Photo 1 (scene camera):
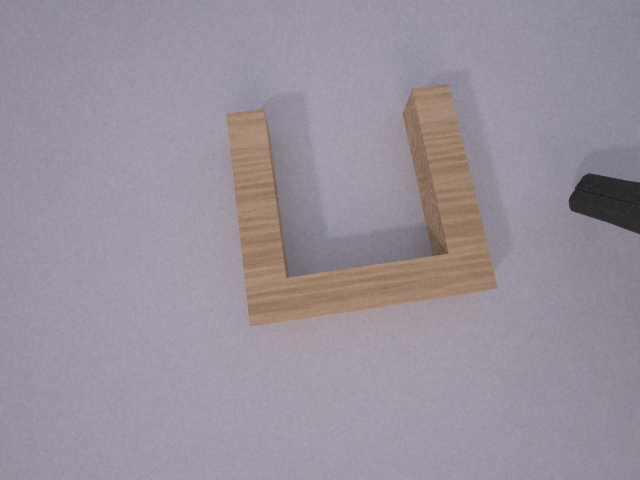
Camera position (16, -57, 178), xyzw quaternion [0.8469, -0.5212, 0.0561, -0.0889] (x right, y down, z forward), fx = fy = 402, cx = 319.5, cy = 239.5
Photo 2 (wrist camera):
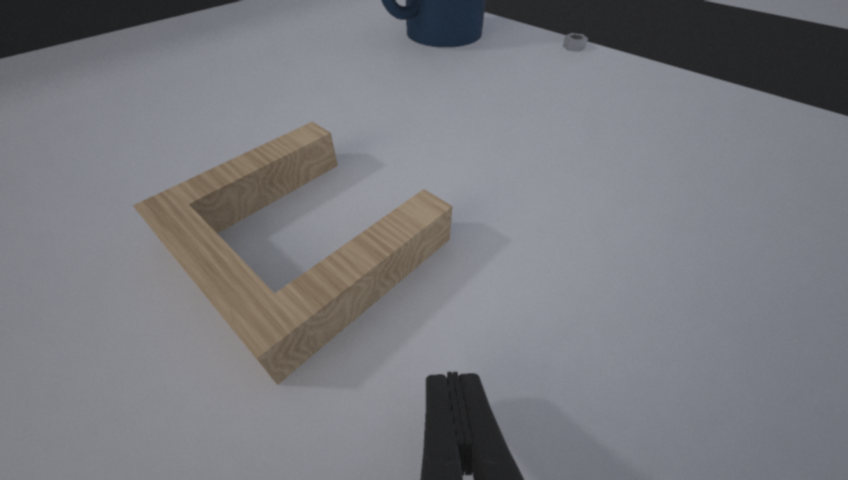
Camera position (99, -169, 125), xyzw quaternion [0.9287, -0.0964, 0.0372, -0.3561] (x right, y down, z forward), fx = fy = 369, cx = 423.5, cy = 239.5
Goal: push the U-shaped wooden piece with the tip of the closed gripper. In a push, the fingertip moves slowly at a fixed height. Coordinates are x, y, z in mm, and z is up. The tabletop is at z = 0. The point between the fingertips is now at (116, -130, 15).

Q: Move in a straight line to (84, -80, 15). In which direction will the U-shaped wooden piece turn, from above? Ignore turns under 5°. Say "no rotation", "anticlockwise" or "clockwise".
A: no rotation

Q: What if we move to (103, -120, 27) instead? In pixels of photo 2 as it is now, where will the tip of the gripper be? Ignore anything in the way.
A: (402, 343)

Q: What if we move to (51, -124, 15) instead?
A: (224, 410)

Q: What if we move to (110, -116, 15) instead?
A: (423, 346)
